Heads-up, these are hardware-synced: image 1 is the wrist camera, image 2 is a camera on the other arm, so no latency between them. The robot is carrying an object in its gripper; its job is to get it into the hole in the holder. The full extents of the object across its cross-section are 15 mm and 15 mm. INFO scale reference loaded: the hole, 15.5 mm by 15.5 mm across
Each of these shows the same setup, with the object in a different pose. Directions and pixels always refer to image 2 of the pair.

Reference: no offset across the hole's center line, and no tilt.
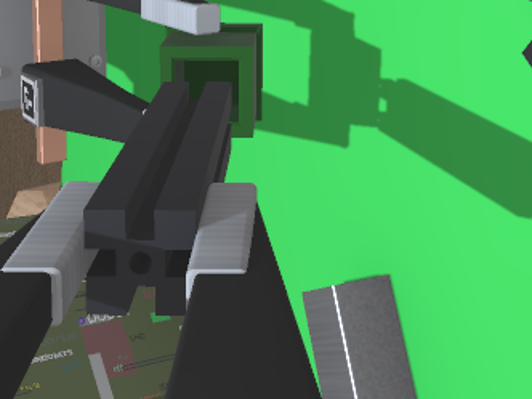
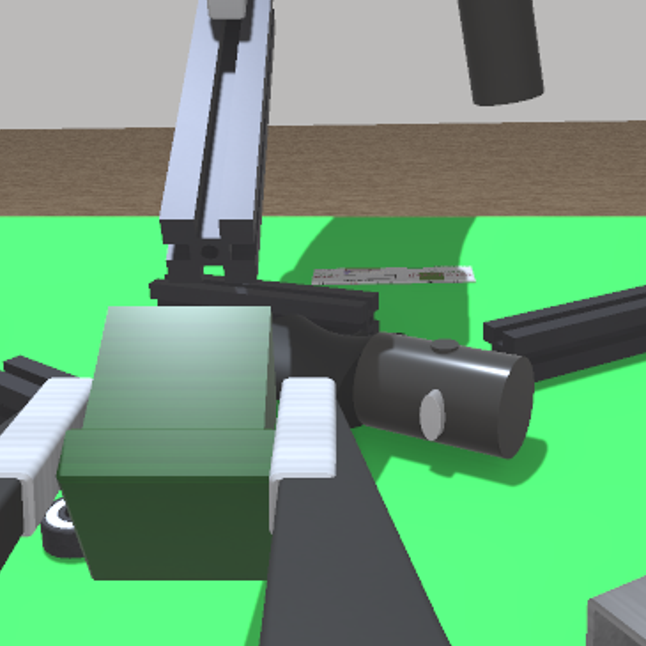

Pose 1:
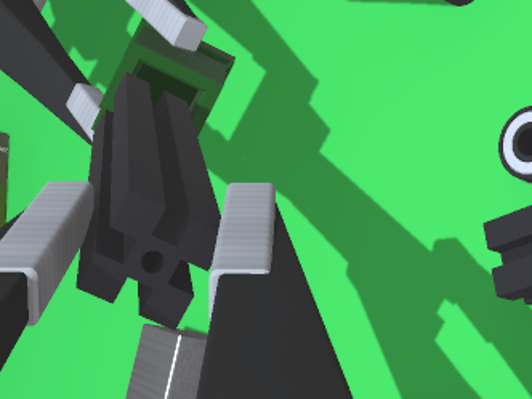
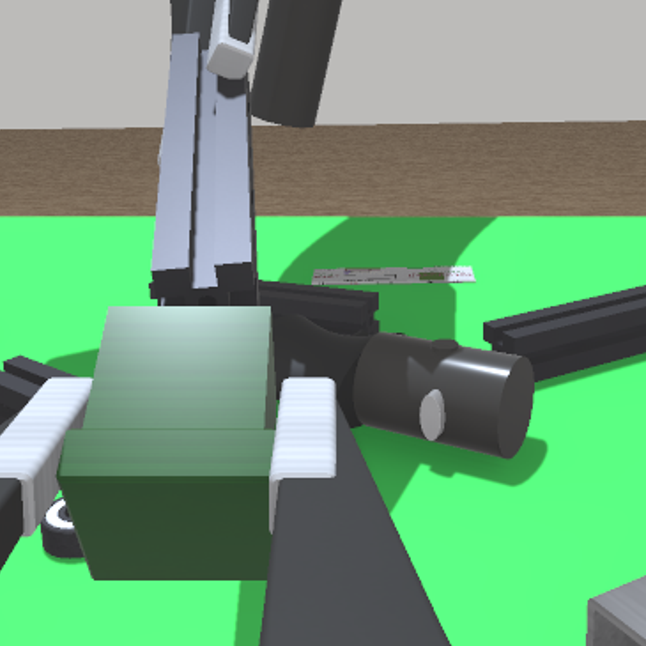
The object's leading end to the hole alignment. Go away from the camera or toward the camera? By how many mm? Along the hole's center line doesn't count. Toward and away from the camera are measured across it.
Away, 3 mm
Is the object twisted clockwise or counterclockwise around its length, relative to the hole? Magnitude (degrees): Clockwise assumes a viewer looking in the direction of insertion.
Clockwise, 3 degrees
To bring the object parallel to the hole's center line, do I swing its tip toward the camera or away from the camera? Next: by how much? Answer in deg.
Away, 8 degrees
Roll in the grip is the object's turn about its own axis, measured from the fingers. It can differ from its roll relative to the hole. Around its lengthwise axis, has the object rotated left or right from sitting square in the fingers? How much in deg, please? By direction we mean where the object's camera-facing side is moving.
Left, 29 degrees
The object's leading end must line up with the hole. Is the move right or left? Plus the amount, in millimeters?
Left, 1 mm
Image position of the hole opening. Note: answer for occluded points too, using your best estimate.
[197, 356]
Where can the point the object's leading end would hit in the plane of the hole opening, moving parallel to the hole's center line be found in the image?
[202, 345]
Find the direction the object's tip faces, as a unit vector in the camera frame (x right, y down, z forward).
[0.08, 0.59, -0.80]

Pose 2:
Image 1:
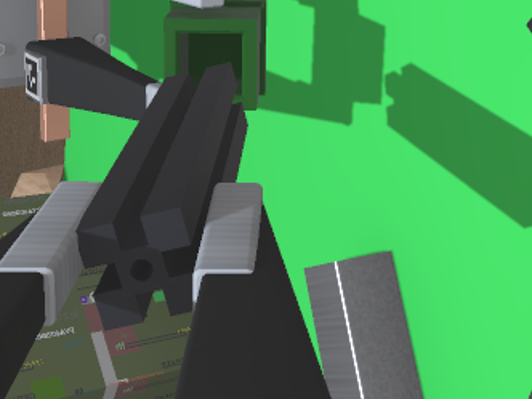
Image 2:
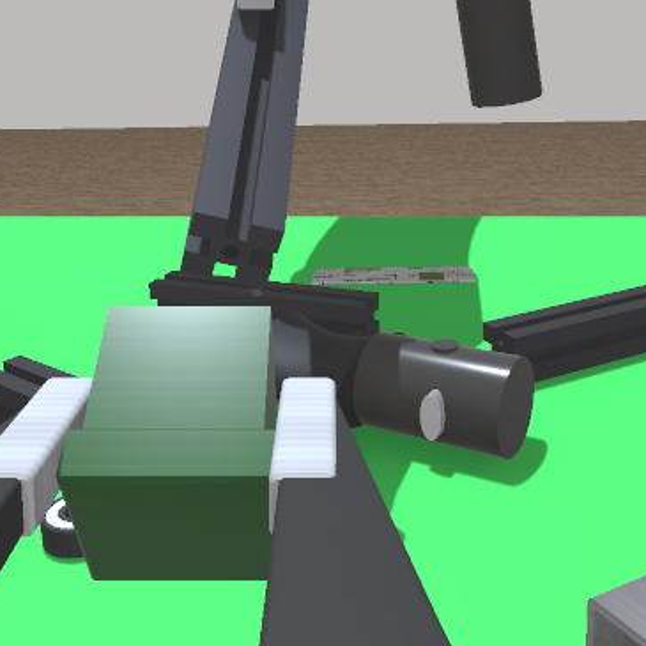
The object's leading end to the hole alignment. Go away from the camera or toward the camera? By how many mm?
Toward, 1 mm
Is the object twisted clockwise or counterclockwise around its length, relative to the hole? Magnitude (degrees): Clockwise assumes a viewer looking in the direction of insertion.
Counterclockwise, 15 degrees
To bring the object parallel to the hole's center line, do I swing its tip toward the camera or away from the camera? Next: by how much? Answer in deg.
Toward, 1 degree
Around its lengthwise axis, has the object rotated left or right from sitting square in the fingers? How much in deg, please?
Right, 15 degrees
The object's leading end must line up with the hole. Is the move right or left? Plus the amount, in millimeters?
Left, 3 mm
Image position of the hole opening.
[197, 356]
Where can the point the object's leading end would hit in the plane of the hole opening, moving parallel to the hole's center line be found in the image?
[219, 362]
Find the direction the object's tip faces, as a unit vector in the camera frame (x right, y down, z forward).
[-0.04, 0.70, -0.71]

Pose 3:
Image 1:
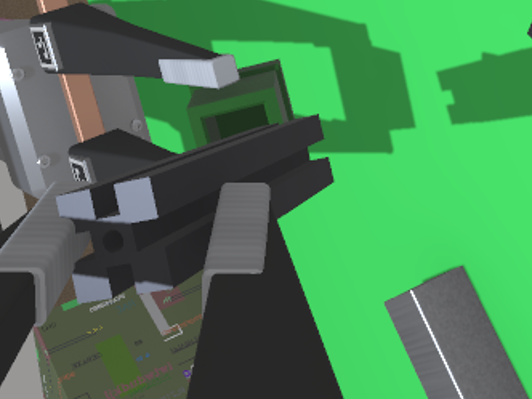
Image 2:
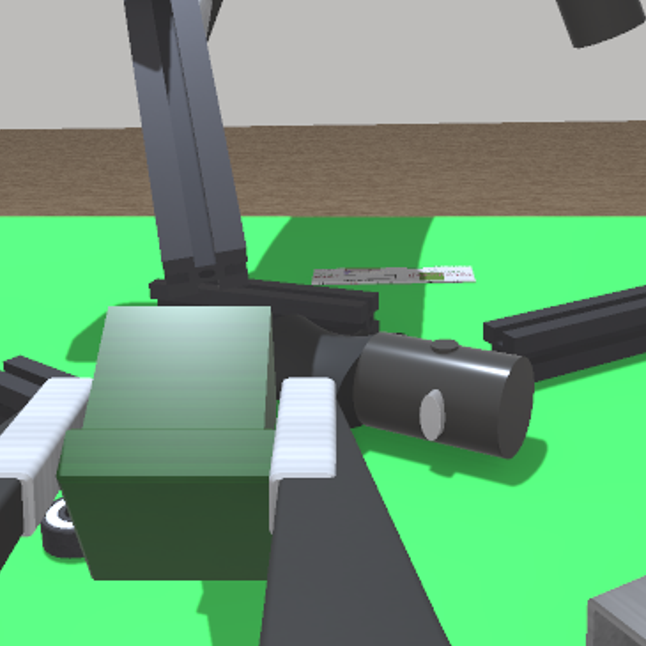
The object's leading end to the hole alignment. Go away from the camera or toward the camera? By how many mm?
Toward, 14 mm
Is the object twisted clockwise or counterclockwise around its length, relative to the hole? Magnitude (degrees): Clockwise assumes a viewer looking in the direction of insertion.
Counterclockwise, 1 degree
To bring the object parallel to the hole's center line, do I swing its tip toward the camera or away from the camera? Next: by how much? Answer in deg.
Toward, 15 degrees
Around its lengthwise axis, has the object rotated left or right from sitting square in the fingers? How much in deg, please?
Right, 14 degrees
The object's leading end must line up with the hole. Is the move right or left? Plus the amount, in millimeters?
0 mm
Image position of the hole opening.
[197, 356]
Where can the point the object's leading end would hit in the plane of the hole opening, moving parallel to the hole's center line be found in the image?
[190, 412]
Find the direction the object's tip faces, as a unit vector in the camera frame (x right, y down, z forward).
[0.21, 0.85, -0.49]
